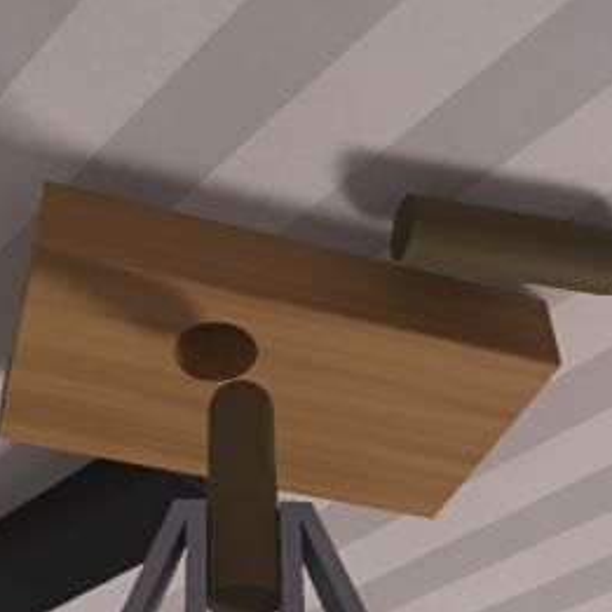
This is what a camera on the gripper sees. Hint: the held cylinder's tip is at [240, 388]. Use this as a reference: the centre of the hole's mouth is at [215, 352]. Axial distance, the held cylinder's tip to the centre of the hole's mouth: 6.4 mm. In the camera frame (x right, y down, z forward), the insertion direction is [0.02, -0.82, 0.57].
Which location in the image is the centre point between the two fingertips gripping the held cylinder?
[242, 514]
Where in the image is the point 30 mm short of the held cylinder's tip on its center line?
[243, 583]
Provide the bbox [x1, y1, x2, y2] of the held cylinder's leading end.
[225, 378, 255, 398]
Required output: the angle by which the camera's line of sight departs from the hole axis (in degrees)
46°
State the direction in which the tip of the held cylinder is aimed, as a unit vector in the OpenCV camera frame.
[0.02, -0.82, 0.57]
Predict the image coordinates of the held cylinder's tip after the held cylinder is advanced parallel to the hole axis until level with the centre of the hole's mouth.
[240, 352]
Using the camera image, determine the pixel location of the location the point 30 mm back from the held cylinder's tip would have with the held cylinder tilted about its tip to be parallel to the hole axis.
[243, 583]
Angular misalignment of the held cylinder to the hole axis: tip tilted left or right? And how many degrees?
0°
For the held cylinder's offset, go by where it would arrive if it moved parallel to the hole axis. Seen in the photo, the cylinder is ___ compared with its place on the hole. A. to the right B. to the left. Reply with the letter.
A
